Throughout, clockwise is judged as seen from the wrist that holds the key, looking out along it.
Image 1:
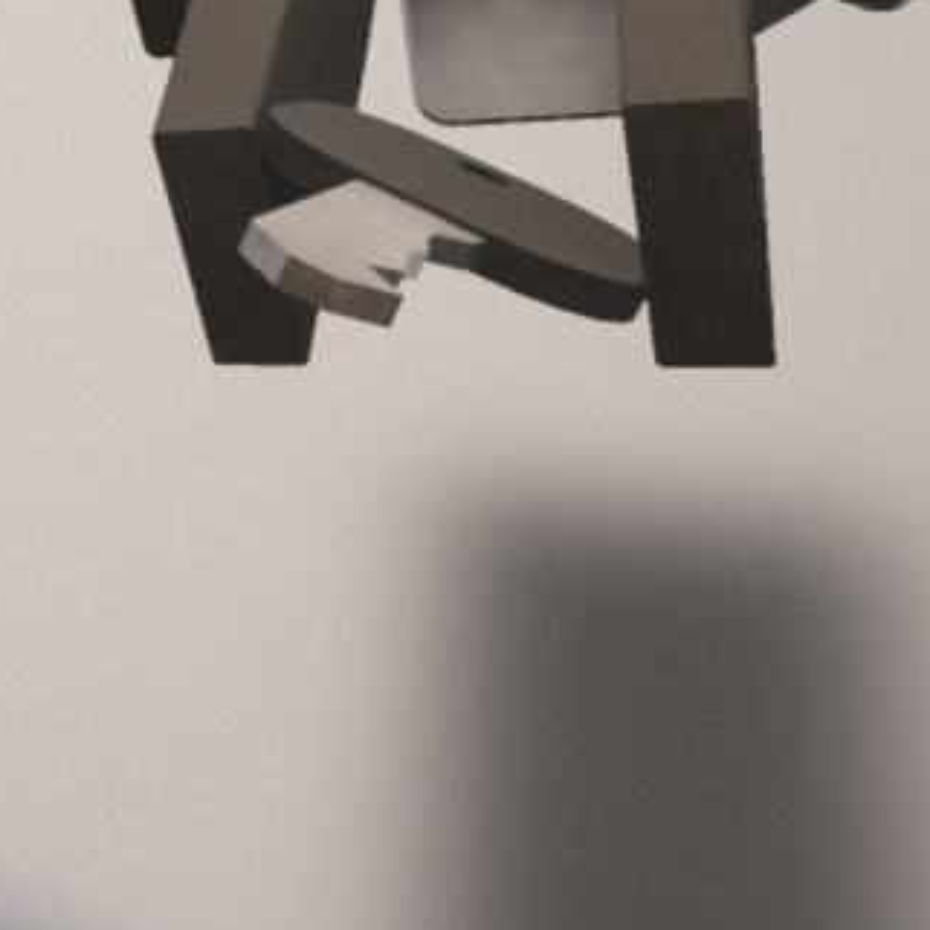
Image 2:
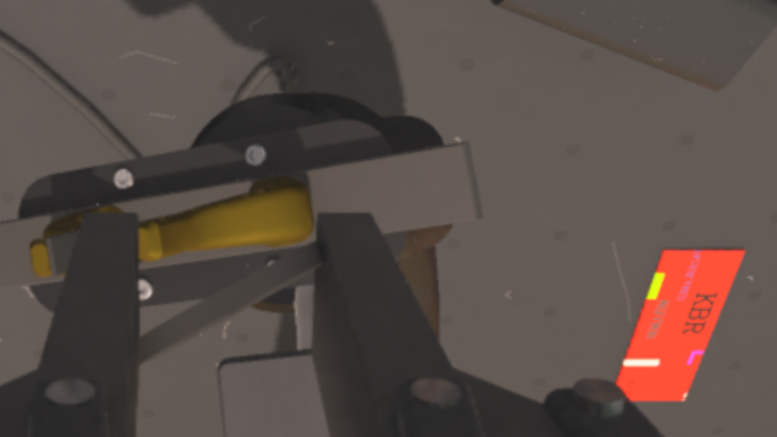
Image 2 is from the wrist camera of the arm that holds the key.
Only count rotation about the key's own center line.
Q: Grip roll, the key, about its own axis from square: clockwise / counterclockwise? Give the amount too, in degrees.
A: counterclockwise, 28°

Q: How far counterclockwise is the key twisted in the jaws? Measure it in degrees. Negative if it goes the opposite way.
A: 28
